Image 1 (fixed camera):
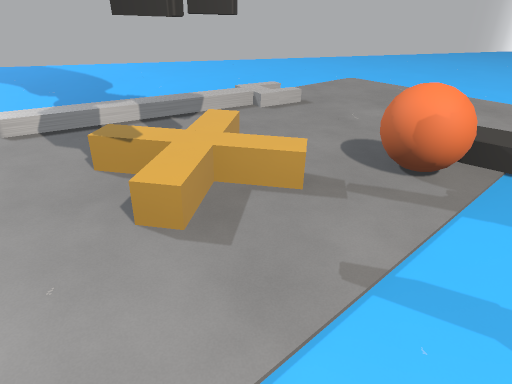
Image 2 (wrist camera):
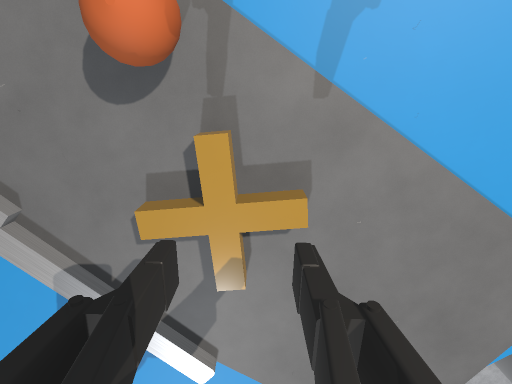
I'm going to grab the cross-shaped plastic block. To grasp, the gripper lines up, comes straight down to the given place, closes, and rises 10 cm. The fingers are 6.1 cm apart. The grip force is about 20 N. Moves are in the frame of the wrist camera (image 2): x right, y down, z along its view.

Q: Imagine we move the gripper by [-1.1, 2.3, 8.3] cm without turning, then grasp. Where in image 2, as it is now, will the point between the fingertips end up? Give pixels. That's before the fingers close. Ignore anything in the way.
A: [229, 265]

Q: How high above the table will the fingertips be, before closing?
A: 1.6 cm

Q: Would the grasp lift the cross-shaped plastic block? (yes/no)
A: yes
